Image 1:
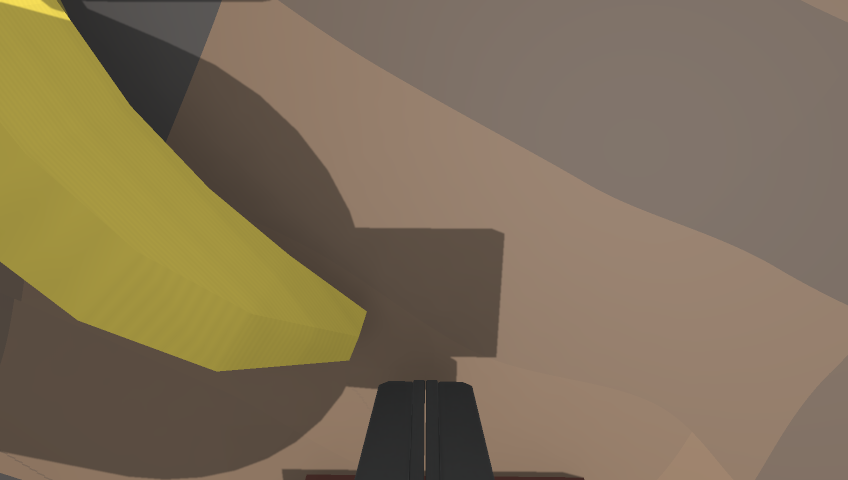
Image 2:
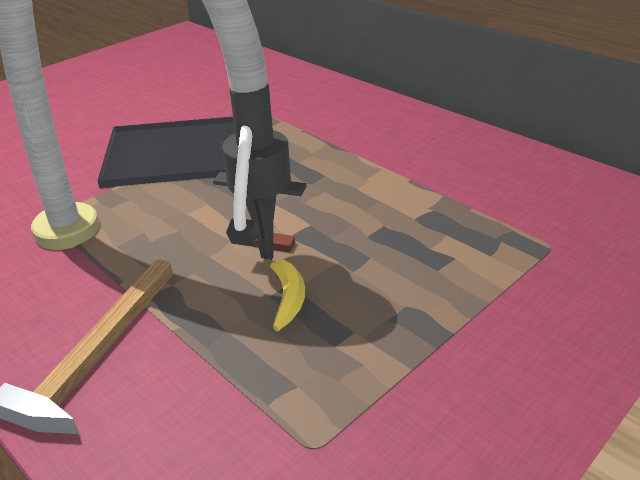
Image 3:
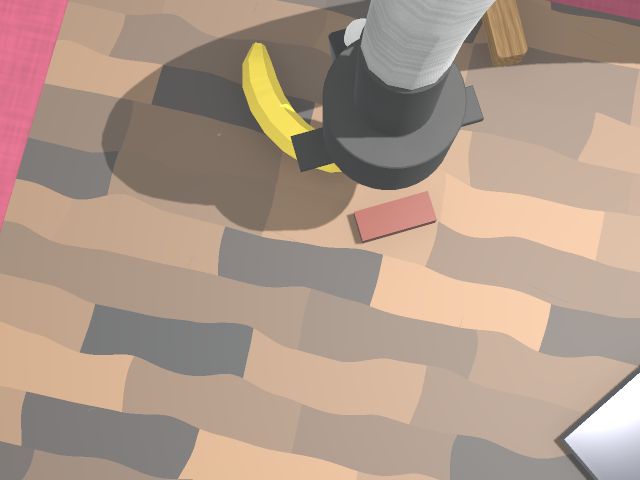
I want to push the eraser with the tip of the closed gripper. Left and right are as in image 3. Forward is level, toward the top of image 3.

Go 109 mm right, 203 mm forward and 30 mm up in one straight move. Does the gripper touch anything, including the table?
No
